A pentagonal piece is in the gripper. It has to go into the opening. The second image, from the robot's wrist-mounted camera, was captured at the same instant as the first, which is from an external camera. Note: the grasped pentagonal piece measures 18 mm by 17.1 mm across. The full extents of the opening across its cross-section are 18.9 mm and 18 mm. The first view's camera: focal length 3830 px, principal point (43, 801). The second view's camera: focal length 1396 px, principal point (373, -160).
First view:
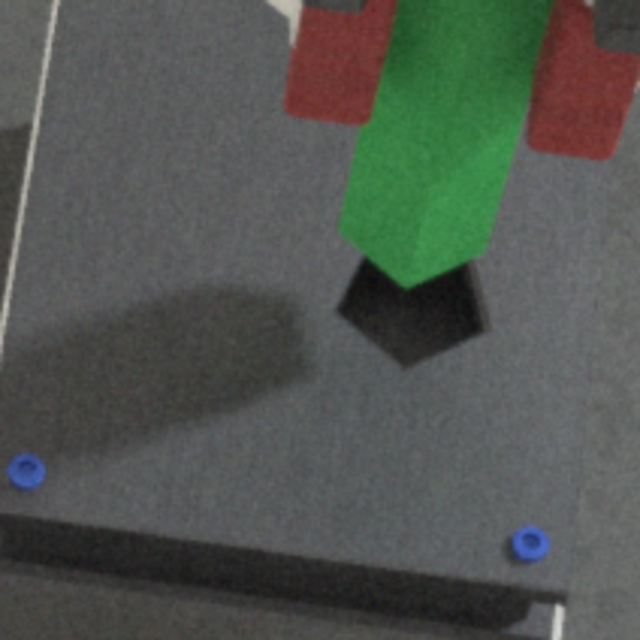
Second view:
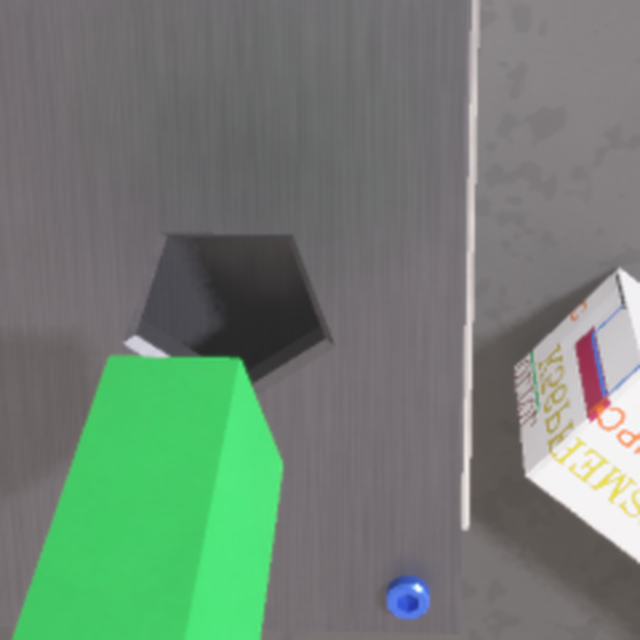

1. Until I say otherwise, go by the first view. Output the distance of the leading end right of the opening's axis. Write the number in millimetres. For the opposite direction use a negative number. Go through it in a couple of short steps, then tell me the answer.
Leading end at (413, 221), opening at (412, 295)
Gap along the axis ≈ 17.0 mm
Pushed straight in, it lands at (395, 293)
Its miss has a component of 16.8 px left
Scale that way ≈ 8.02 px/mm
Offset = 16.8 / 8.02 = 2.1 mm
Answer: -2.1
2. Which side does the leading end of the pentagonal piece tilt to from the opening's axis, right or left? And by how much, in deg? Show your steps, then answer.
Leading end at (413, 221)
30 mm back along its center line: (448, 82)
If it were straight, that would be at (448, 82)
The difference has a component of 0.0 px right
At about 8.82 px/mm, that's 0.0 / 8.82 = 0.0 mm
Its rear end leans asin(0.0 / 30) = 0° that way
Answer: 0°
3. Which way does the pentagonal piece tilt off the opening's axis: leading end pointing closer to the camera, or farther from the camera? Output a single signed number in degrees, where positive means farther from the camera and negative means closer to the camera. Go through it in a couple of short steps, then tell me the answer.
If it were straight, the pentagonal piece would be seen about 32° from end-on
It's seen about 32° from end-on
Its rear end leans 32 - 32 = 0°
Answer: 0
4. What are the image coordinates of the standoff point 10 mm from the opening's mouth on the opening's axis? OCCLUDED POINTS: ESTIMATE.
(423, 253)
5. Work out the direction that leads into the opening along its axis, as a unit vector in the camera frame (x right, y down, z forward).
[-0.04, 0.39, 0.92]
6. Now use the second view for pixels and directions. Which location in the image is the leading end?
(177, 433)
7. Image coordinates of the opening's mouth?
(228, 315)
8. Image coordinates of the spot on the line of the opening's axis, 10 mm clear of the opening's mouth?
(213, 380)
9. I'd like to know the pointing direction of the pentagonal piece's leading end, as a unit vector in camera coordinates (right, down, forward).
[0.03, -0.27, 0.96]
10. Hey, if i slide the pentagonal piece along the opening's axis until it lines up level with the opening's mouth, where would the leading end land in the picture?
(206, 315)
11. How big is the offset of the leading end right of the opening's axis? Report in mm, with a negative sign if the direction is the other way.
-2.0
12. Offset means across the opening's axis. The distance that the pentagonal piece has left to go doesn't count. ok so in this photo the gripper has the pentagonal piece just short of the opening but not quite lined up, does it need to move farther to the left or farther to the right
farther to the right
